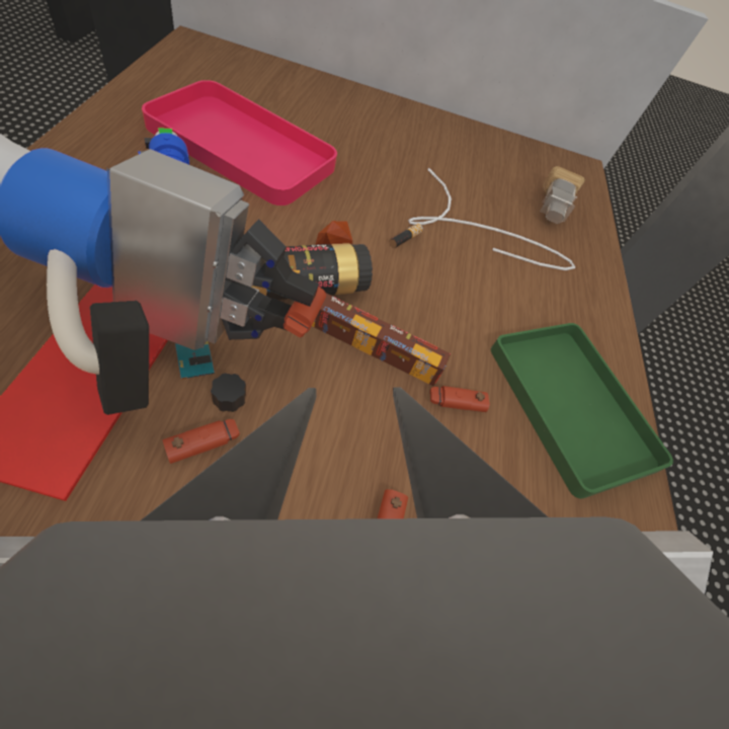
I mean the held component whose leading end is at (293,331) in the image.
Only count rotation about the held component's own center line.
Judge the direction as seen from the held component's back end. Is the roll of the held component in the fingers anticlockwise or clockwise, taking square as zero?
Anticlockwise

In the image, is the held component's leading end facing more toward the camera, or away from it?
Toward
